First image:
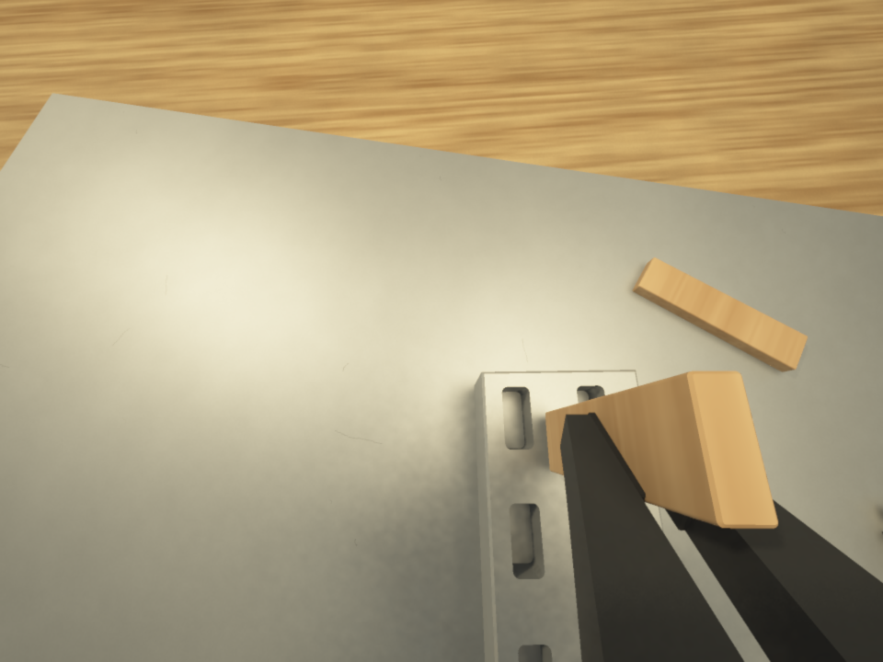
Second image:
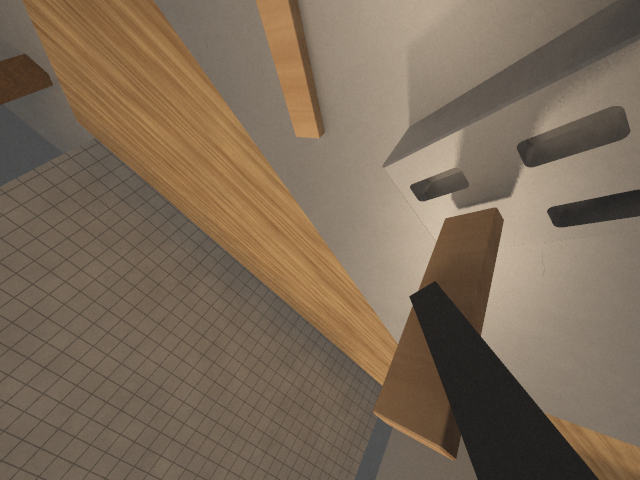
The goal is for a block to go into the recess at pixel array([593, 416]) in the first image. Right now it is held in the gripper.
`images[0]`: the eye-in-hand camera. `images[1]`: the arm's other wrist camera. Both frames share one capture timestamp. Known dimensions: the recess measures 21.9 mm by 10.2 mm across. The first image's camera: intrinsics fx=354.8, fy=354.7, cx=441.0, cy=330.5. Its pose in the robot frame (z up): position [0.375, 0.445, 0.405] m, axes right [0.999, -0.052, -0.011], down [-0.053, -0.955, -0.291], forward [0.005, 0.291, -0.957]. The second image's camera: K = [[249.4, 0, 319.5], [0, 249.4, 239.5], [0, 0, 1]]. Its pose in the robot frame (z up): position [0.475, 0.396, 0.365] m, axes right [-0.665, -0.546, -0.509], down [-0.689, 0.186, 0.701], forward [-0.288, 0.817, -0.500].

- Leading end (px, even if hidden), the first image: (558, 441)
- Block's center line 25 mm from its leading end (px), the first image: (584, 441)
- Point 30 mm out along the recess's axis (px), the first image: (637, 409)
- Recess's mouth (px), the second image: (437, 186)
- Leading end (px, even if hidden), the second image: (472, 219)
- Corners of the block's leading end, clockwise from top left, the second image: (446, 218), (495, 207), (502, 219), (453, 229)
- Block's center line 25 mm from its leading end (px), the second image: (458, 267)
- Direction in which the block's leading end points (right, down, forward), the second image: [0.50, -0.71, 0.49]
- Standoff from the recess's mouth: 6.3 mm
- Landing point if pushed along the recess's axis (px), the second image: (475, 208)
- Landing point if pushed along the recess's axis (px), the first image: (552, 441)
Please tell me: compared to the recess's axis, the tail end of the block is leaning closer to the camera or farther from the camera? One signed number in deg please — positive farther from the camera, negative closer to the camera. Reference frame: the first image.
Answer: -1
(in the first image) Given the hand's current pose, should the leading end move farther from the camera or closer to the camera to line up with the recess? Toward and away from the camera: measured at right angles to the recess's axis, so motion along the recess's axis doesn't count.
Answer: Farther
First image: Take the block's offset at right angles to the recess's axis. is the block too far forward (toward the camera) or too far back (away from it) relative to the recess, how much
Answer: too far forward, 16.1 mm
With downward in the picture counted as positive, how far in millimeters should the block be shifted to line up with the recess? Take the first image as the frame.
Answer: -7.3 mm
